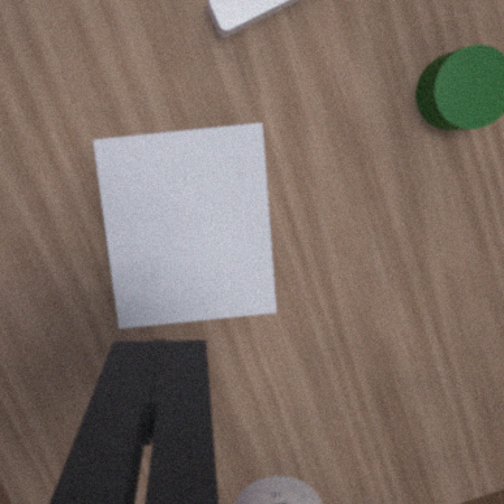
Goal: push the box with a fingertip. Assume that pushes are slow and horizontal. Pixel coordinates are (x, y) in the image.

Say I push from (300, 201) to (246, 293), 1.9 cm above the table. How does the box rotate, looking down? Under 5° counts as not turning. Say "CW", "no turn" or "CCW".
CW
